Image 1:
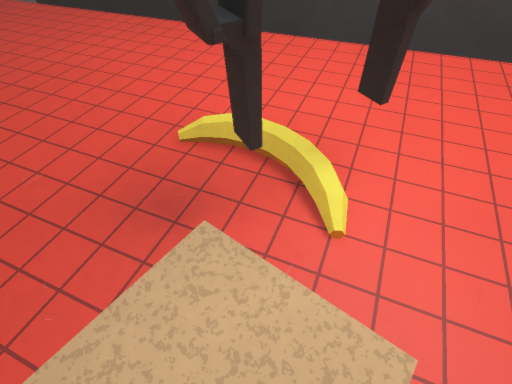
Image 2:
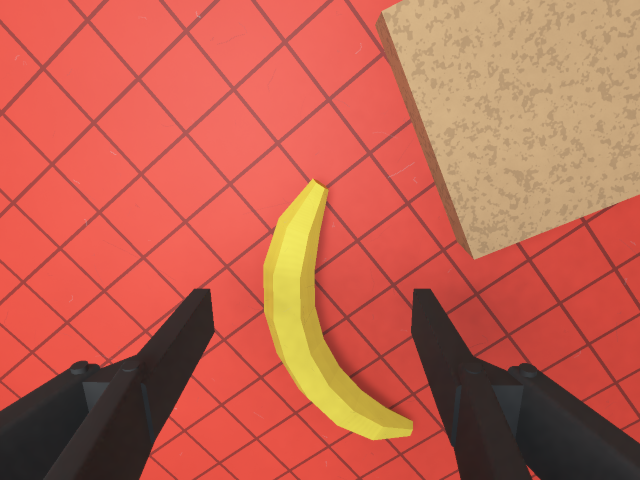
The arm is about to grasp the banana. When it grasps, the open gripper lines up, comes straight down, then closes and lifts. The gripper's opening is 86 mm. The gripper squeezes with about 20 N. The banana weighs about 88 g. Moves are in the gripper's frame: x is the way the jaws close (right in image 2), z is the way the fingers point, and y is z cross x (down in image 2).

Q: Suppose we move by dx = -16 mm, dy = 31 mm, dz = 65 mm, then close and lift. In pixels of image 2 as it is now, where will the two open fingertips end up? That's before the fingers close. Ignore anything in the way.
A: (221, 306) and (362, 306)

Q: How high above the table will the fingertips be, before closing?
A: 9 mm

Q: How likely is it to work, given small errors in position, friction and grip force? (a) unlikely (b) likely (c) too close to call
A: b

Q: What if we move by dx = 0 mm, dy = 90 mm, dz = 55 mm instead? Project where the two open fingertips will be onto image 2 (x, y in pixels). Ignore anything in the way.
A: (250, 398) and (388, 399)

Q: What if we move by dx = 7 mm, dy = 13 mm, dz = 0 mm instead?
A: (231, 337) and (427, 338)

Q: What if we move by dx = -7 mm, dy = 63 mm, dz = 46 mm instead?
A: (233, 371) and (380, 372)

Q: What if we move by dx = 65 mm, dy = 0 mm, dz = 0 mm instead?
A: (361, 311) and (566, 311)

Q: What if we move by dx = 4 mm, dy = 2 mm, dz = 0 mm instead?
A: (222, 316) and (421, 316)

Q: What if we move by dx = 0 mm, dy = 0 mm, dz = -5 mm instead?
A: (209, 316) and (414, 317)

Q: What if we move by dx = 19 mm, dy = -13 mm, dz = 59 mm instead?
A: (273, 241) and (427, 240)

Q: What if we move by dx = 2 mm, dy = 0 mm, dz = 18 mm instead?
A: (226, 293) and (408, 293)
